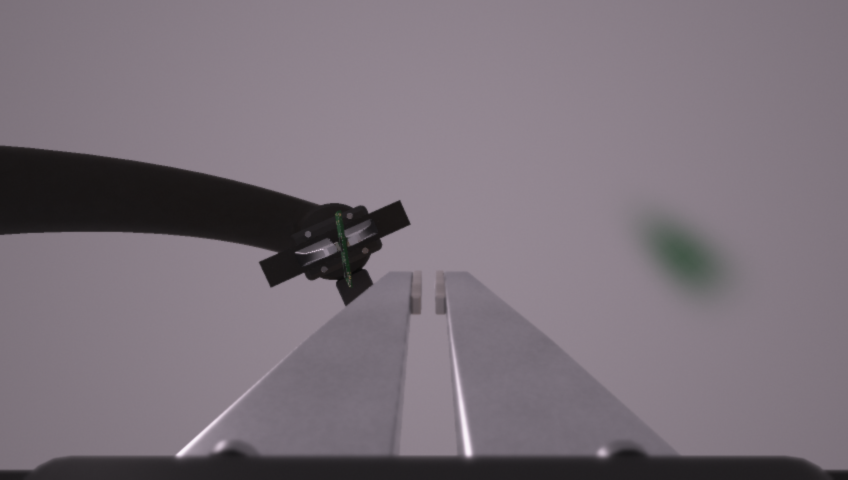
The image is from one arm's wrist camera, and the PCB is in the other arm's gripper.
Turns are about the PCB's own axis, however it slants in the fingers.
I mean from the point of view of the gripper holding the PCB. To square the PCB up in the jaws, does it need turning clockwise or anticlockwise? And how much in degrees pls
15° clockwise
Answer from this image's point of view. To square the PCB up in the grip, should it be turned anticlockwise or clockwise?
anticlockwise
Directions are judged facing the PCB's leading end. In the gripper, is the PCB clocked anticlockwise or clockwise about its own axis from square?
clockwise
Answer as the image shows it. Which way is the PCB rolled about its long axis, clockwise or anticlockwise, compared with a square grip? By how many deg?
15° clockwise
